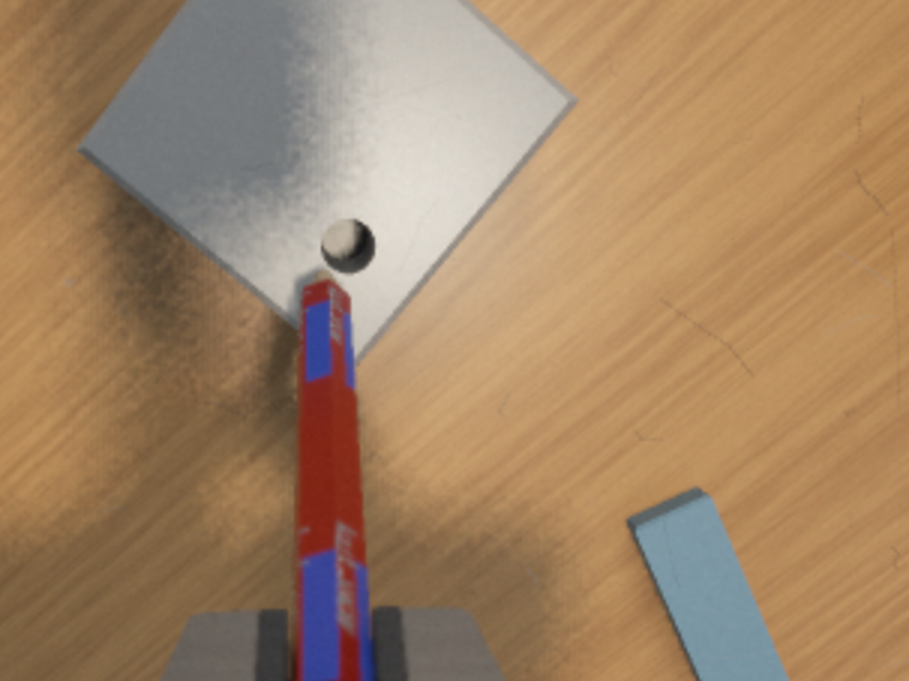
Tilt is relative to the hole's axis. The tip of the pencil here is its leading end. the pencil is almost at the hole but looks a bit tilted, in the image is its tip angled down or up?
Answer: its tip is angled up.
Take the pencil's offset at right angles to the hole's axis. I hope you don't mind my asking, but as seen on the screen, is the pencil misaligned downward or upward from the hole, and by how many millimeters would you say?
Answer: Downward, 3.0 mm
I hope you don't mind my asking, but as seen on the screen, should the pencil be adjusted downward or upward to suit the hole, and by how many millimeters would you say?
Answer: Upward, 3.0 mm
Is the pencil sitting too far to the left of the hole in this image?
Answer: Yes
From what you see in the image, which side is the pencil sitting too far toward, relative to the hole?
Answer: The left
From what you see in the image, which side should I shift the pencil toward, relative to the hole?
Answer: The right
